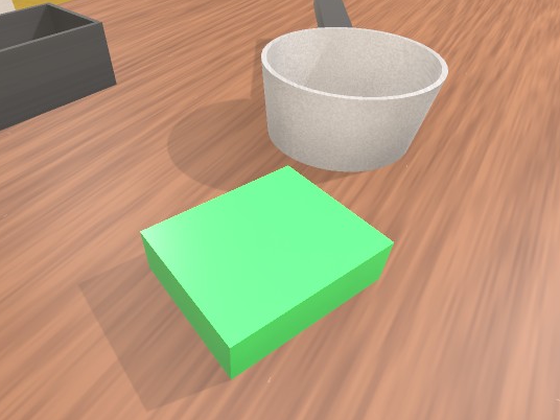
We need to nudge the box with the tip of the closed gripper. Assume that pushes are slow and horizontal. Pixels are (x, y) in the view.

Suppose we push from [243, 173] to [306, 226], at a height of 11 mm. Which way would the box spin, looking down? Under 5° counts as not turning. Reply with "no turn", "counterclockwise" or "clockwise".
clockwise
